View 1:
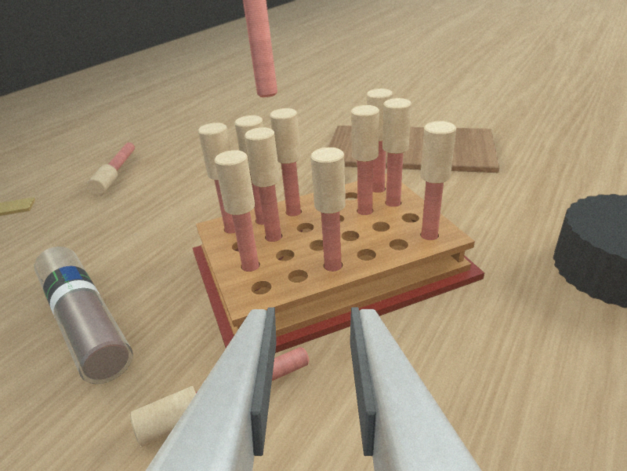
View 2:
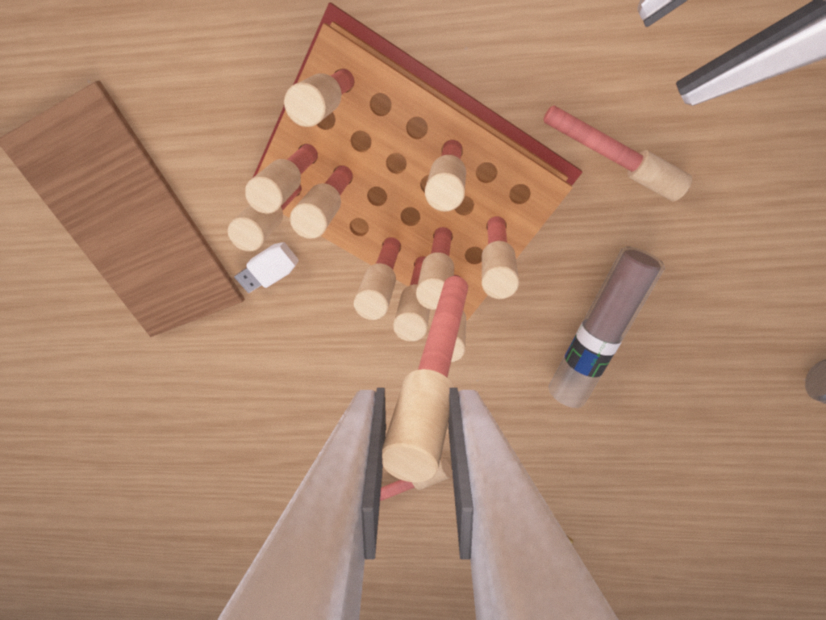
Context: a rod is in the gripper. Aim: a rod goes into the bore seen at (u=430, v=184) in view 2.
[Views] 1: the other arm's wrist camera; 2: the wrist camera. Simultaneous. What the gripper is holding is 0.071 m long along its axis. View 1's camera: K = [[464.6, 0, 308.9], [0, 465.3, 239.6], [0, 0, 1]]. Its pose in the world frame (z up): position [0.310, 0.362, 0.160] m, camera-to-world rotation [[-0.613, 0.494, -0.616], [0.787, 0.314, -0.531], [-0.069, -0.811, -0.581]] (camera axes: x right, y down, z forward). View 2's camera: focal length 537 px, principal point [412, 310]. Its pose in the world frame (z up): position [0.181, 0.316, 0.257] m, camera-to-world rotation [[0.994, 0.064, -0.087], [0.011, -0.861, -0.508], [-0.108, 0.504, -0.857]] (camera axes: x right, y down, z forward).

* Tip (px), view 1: [267, 96]
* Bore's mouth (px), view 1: [318, 245]
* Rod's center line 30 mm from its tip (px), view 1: [255, 11]
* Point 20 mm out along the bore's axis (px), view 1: [315, 211]
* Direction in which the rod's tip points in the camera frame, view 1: [0.10, 0.89, 0.44]
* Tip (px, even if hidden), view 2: [456, 284]
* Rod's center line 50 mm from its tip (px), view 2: [426, 396]
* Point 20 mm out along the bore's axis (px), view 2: [426, 199]
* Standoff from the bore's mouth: 79 mm
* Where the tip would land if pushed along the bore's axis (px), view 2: [463, 203]
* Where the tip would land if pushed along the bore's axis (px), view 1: [287, 255]
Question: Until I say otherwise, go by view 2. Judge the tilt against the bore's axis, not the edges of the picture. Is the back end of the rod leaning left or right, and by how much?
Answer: Left, 5°
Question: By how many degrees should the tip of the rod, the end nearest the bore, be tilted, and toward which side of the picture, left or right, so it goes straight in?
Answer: 5° to the left
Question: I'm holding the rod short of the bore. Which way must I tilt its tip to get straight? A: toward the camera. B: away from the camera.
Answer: B
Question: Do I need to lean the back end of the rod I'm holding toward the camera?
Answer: Yes.
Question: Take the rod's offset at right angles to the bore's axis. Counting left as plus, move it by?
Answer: 16 mm
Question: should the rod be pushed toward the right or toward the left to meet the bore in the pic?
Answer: toward the left
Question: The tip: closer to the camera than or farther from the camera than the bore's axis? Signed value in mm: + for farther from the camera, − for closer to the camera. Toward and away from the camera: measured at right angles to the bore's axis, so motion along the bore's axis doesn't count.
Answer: +6
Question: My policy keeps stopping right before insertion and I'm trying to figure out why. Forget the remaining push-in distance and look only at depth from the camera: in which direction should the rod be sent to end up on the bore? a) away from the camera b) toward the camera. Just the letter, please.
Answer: b
